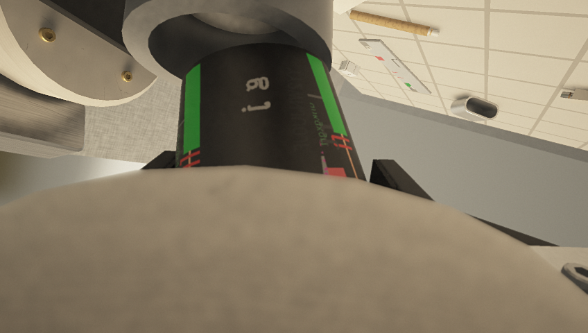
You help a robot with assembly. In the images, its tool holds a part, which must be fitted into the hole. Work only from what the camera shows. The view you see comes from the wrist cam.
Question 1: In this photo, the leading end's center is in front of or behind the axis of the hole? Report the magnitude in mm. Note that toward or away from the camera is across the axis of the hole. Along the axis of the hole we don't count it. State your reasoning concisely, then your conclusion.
Leading end at (257, 88), hole at (234, 64)
Gap along the axis ≈ 7.4 mm
Pushed straight in, it lands at (259, 68)
Its miss has a component of 0.5 px away from the viewer
Scale that way ≈ 1.39 px/mm
Offset = 0.5 / 1.39 = 0.4 mm
Answer: Behind, 0.4 mm

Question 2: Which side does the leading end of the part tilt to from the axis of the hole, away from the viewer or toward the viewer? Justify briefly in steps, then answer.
If it were straight, the part would be seen about 67° from end-on
It's seen about 62° from end-on
Its rear end leans 67 - 62 = 5° toward the viewer, so its leading end points away from the viewer
Answer: Away

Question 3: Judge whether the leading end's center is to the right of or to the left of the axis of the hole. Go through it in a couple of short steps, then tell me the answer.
Leading end at (257, 88), hole at (234, 64)
Gap along the axis ≈ 7.4 mm
Pushed straight in, it lands at (259, 68)
Its miss has a component of 25.1 px to the right
Scale that way ≈ 2.98 px/mm
Offset = 25.1 / 2.98 = 8.4 mm
Answer: Right
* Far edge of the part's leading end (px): (254, 117)
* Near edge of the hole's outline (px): (232, 14)
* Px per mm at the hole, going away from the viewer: 1.4
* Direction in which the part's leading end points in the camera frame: [-0.15, -0.97, 0.21]
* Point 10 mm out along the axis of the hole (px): (232, 92)
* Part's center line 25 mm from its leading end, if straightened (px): (253, 160)
